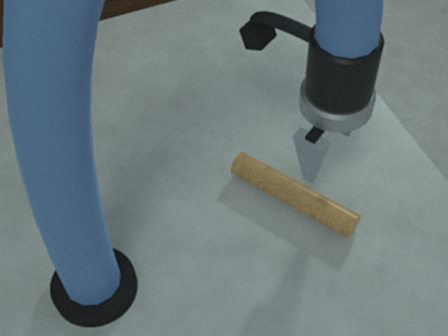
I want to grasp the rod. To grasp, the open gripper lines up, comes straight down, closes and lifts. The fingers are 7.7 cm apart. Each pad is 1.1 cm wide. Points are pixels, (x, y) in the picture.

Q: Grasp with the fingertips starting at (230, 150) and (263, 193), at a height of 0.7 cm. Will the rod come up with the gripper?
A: No.
